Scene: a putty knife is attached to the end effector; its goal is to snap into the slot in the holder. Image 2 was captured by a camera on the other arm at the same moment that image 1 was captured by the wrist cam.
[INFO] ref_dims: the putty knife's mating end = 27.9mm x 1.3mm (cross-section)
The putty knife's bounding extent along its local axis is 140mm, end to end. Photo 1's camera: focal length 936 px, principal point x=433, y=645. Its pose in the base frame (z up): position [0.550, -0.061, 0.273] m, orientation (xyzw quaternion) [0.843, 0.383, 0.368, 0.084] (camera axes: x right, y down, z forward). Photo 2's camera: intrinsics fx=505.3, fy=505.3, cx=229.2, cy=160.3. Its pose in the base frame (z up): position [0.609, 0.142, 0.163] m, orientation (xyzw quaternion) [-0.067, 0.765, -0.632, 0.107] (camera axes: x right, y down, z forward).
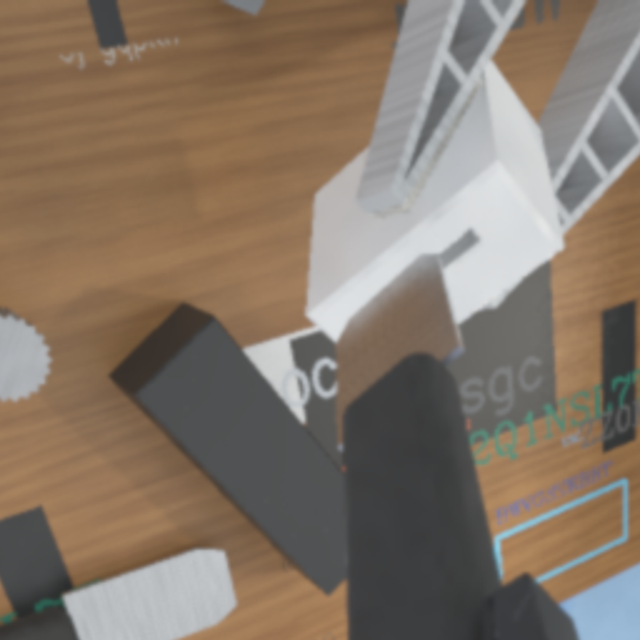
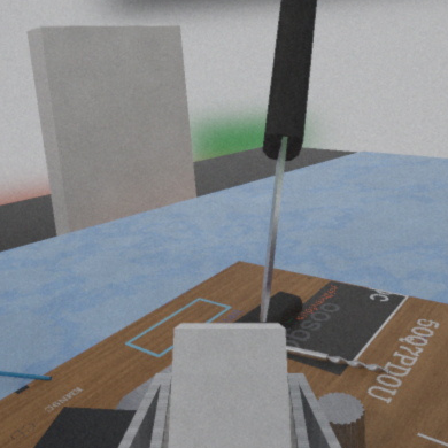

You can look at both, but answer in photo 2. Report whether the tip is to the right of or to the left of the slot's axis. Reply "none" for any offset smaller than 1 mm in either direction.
Right
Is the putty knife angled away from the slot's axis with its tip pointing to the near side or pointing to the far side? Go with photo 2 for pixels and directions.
Far side
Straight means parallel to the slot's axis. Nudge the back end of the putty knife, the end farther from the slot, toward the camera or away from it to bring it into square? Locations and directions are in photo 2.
Away from it
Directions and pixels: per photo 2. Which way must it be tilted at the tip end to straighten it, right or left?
right
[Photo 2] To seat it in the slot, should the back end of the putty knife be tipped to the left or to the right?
left
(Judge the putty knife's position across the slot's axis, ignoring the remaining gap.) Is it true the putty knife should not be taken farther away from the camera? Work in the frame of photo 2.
Yes
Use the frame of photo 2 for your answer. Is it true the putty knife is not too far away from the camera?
No
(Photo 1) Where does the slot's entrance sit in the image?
x=421, y=279
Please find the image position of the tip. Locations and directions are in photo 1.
x=385, y=288
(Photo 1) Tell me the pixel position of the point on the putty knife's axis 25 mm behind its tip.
x=391, y=337
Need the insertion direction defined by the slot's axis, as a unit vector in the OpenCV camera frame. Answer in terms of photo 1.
[-0.04, -0.81, 0.59]
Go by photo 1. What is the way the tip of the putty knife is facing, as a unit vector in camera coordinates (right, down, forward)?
[-0.08, -0.66, 0.75]
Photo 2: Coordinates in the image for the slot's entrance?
x=240, y=341
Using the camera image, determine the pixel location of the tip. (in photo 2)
x=262, y=321
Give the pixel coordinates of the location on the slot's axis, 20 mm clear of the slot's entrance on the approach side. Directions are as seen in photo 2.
x=239, y=268
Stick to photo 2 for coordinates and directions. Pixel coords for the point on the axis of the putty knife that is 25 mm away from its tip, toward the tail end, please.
x=272, y=234
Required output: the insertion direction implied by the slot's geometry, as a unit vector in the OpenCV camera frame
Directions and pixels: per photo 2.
[0.00, 0.88, -0.47]
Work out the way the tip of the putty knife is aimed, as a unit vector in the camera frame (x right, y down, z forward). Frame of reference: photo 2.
[-0.14, 0.94, -0.30]
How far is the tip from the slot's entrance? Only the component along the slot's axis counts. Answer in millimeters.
5.9 mm
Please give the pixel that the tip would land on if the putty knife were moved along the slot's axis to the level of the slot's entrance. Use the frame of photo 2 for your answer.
x=263, y=344
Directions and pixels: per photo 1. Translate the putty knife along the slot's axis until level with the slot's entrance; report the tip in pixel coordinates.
x=385, y=271
